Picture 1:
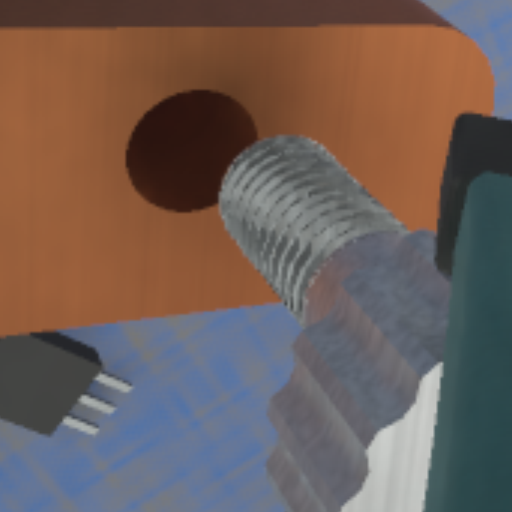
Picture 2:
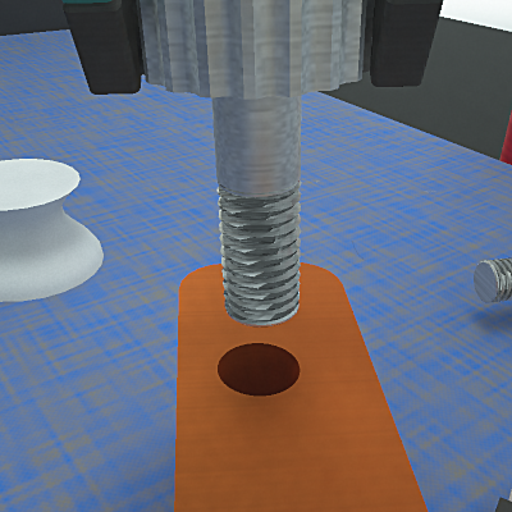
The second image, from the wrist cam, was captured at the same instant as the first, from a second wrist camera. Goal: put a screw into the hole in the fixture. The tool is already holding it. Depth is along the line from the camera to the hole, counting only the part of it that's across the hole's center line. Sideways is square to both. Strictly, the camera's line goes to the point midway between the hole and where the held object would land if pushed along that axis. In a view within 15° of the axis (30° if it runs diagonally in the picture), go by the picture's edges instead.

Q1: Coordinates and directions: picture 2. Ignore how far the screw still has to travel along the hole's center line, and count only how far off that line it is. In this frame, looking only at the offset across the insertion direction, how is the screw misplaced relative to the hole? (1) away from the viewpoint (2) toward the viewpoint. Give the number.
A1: 1
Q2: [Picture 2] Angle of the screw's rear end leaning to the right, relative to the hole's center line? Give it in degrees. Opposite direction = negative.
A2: -3
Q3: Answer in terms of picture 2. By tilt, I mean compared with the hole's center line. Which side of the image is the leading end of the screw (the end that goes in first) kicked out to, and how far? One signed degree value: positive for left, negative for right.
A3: -3°
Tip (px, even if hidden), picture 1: (277, 190)
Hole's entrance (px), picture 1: (193, 152)
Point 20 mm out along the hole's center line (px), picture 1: (243, 224)
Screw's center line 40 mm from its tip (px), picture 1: (418, 349)
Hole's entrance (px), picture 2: (258, 368)
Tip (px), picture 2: (262, 306)
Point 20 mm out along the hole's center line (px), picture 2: (261, 286)
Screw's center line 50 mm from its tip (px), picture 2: (255, 60)
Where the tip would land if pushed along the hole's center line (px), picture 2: (260, 345)
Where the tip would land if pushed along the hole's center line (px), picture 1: (251, 156)
